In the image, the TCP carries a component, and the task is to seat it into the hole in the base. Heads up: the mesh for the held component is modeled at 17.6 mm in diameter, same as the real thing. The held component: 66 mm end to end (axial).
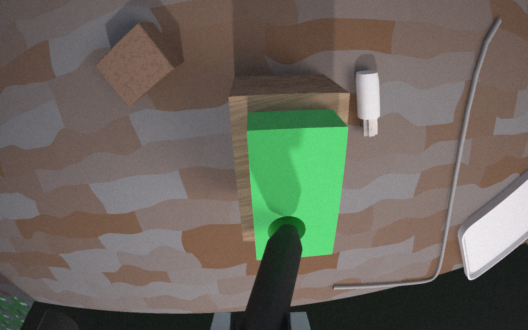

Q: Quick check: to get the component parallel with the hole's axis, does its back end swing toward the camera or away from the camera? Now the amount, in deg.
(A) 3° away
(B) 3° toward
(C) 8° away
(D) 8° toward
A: D
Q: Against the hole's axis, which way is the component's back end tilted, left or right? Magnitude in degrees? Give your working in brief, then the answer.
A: Tip at (288, 230)
50 mm back along its center line: (264, 322)
If it were straight, that would be at (303, 315)
The difference has a component of 41.3 px left
At about 2.57 px/mm, that's 41.3 / 2.57 = 16.1 mm
Its back end leans asin(16.1 / 50) = 19° that way, so its tip points right
Answer: Left, 19°
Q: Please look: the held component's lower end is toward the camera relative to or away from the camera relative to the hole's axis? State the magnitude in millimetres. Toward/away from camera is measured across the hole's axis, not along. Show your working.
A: Tip at (288, 230), hole at (286, 230)
Gap along the axis ≈ 8.2 mm
Pushed straight in, it lands at (287, 219)
Its miss has a component of 10.8 px toward the camera
Scale that way ≈ 1.4 px/mm
Offset = 10.8 / 1.4 = 7.7 mm
Answer: Toward, 7.7 mm
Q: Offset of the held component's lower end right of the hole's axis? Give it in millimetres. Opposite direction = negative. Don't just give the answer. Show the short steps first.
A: Tip at (288, 230), hole at (286, 230)
Gap along the axis ≈ 8.2 mm
Pushed straight in, it lands at (287, 219)
Its miss has a component of 2.2 px right
Scale that way ≈ 1.87 px/mm
Offset = 2.2 / 1.87 = 1.2 mm
Answer: +1.2
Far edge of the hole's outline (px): (289, 244)
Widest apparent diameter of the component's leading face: 19 px
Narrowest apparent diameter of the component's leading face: 11 px
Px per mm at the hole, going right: 1.8
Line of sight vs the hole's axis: 42°
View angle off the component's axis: 52°
